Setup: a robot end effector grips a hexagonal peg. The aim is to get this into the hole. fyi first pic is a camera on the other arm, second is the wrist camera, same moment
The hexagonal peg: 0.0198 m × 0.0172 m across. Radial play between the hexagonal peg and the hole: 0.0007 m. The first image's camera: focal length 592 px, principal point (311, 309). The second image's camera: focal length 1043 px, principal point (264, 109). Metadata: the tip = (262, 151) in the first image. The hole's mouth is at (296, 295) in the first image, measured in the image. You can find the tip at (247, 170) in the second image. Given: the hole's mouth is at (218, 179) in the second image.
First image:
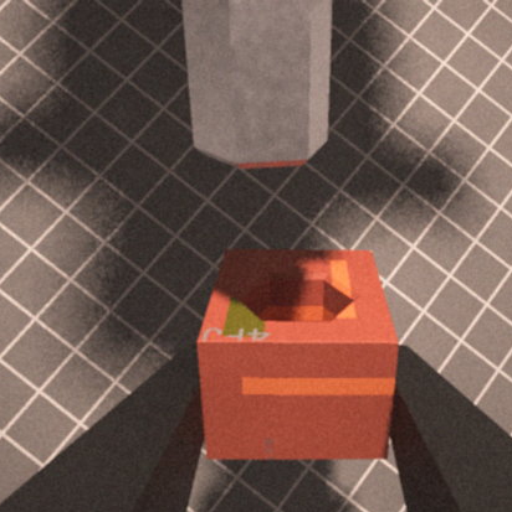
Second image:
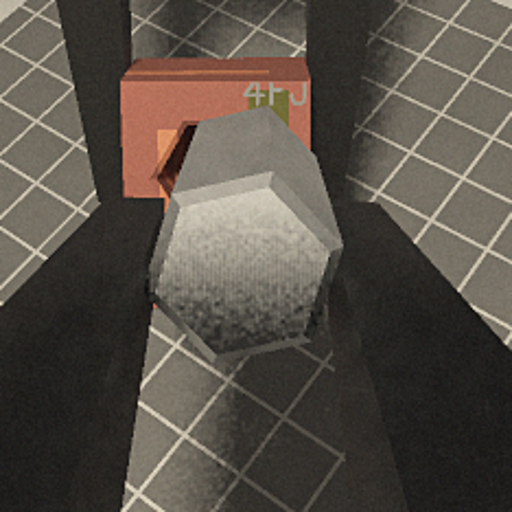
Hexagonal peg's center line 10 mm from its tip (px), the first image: (260, 80)
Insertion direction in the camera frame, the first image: [-0.02, 0.89, 0.45]
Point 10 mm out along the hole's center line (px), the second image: (216, 196)
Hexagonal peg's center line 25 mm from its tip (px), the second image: (245, 210)
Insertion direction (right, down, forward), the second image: [-0.01, -0.21, 0.98]
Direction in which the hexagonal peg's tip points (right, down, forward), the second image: [-0.01, -0.13, 0.99]
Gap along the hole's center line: 28.1 mm
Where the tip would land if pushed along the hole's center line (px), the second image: (248, 125)
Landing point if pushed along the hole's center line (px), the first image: (266, 318)
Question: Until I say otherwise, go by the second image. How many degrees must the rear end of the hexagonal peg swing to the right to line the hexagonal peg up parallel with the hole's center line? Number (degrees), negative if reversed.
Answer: 0
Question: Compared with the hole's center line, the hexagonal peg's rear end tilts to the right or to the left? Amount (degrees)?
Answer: 0 degrees
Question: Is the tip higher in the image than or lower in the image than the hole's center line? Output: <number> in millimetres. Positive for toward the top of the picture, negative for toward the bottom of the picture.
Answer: 9.4
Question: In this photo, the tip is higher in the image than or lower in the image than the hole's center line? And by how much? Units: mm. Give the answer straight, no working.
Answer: Higher, 9.4 mm
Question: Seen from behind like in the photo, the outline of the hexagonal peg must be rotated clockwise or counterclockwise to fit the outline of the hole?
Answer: clockwise
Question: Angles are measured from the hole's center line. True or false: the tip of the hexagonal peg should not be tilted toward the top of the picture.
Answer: False
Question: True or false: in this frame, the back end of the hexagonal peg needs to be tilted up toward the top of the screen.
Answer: False
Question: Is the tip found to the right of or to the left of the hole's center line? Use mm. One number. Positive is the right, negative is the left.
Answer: 5.1
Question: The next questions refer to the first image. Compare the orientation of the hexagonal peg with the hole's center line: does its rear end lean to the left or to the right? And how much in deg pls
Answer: 0 degrees
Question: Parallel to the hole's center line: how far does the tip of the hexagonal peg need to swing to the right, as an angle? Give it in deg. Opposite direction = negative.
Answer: 0
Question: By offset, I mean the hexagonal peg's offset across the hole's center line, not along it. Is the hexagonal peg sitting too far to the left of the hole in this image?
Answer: Yes
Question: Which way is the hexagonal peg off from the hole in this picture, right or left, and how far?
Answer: Left, 5.4 mm
